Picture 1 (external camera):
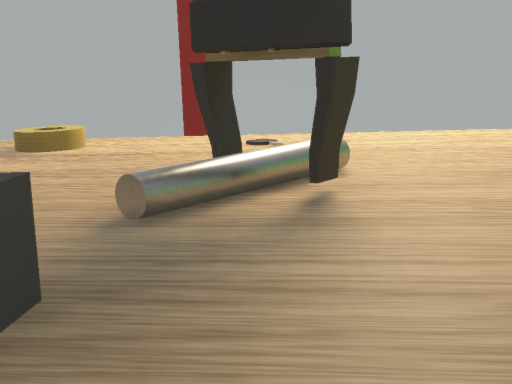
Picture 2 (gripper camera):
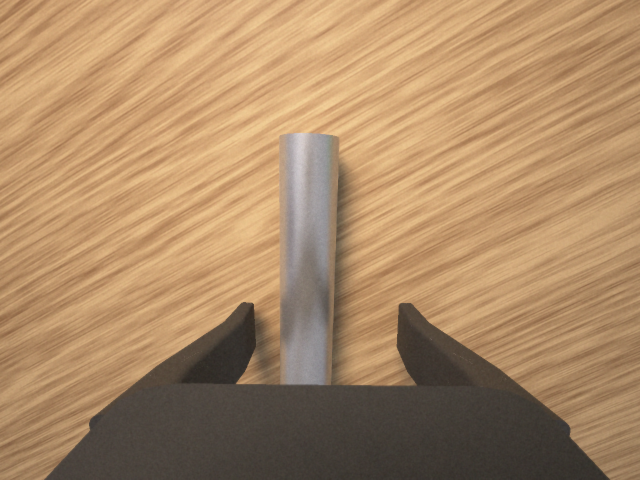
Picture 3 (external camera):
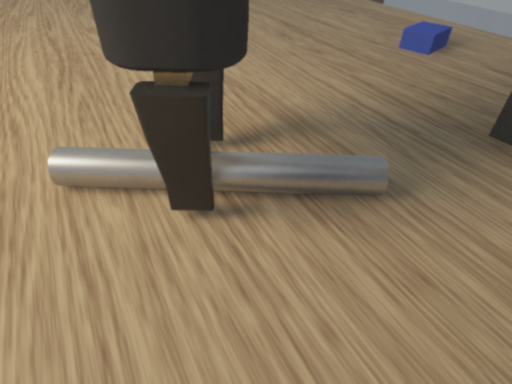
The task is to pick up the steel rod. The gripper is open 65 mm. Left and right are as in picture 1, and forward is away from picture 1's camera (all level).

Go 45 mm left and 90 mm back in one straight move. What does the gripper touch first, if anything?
The steel rod
